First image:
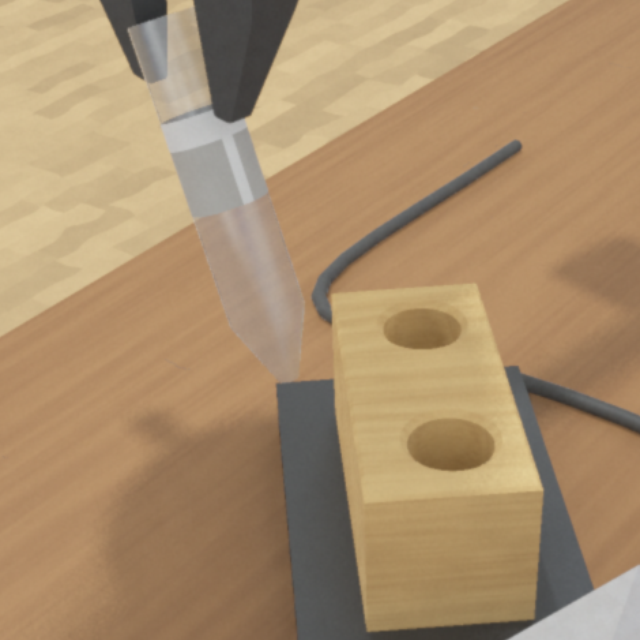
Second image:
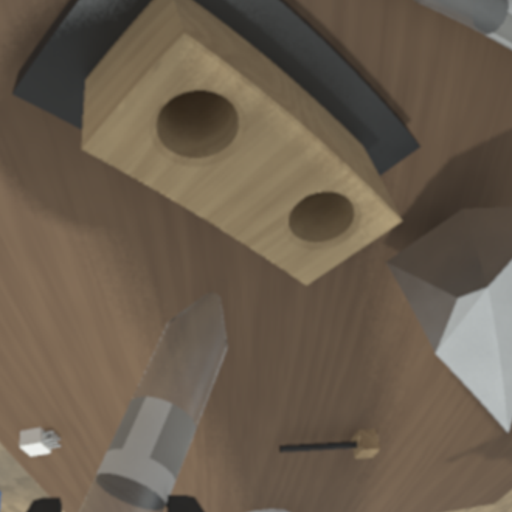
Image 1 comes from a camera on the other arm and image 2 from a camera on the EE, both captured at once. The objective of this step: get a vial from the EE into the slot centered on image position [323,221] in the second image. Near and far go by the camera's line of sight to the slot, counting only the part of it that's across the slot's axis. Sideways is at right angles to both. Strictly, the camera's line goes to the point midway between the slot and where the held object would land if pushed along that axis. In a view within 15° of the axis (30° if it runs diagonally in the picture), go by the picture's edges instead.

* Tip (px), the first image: (289,379)
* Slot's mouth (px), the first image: (451,438)
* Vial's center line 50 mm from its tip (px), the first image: (215,159)
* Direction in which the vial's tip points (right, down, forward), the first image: [0.31, 0.92, 0.25]
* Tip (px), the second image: (213,297)
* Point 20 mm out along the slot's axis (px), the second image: (343,276)
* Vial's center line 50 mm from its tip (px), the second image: (147,452)
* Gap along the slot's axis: 10.5 mm
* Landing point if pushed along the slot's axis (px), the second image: (208,269)
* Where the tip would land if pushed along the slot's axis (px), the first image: (291,418)
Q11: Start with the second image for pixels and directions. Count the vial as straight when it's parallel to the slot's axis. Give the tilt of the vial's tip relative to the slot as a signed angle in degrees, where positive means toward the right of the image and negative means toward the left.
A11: +22°
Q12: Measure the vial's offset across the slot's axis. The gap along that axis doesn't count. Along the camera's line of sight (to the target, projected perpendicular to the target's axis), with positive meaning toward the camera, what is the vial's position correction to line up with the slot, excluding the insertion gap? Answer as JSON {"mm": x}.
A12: {"mm": 8.2}
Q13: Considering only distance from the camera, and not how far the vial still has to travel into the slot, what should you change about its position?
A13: Move it closer to the camera
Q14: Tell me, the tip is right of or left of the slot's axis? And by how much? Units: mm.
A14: Left, 34.7 mm
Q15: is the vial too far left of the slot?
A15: yes
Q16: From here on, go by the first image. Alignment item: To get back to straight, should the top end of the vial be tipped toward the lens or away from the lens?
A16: The top end should be tipped 18° toward the lens.
